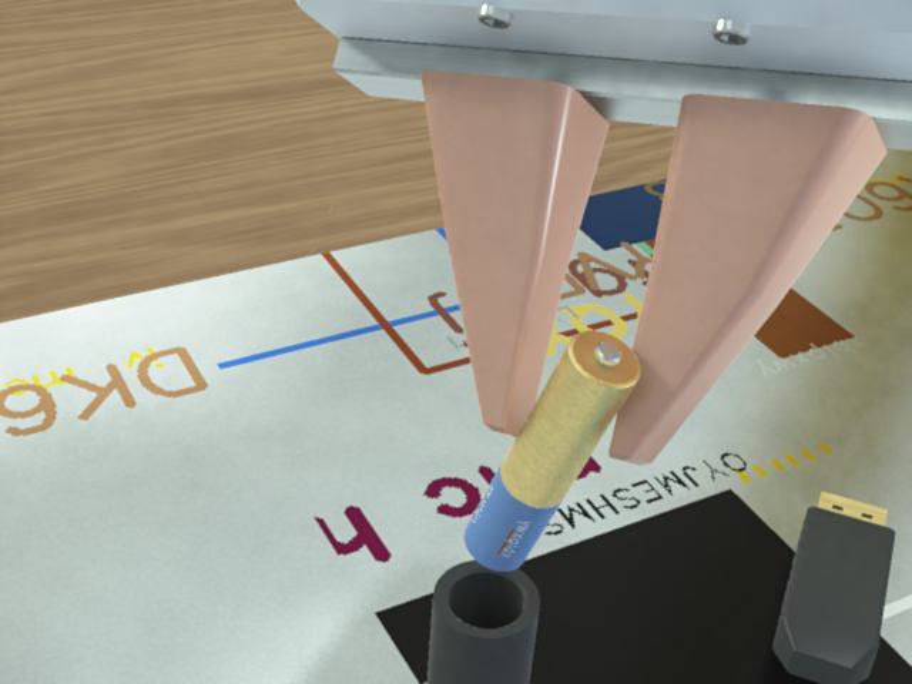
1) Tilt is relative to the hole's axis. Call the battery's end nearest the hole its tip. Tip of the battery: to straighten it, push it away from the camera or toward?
Toward
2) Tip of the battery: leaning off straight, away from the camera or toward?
Away
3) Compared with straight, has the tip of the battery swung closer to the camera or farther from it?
farther
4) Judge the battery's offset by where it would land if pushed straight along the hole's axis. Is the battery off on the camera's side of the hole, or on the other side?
the other side
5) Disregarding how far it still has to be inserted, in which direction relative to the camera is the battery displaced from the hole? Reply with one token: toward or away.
away
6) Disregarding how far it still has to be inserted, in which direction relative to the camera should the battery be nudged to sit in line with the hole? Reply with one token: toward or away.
toward
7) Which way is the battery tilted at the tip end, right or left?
Left
